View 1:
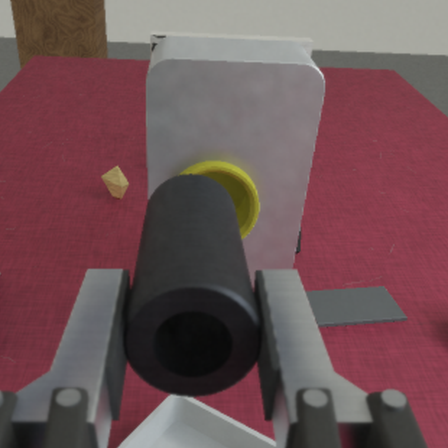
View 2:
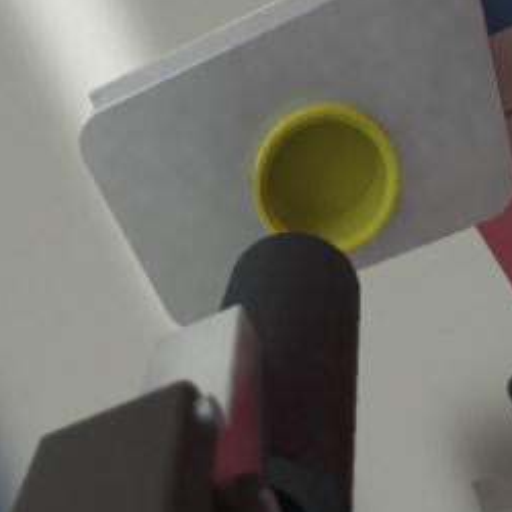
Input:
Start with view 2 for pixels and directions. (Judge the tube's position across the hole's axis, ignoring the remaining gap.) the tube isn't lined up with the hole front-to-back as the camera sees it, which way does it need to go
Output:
forward, toward the camera
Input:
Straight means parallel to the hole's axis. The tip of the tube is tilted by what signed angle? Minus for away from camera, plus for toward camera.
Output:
+2°
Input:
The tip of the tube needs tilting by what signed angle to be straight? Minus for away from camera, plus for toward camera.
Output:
-2°
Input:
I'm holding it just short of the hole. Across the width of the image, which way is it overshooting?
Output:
To the left.
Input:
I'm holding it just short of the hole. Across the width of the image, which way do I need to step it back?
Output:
To the right.
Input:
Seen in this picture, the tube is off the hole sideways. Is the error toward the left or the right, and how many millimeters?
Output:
Toward the left, 12.7 mm
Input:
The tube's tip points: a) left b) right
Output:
b
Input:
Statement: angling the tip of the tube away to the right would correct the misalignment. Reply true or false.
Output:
false
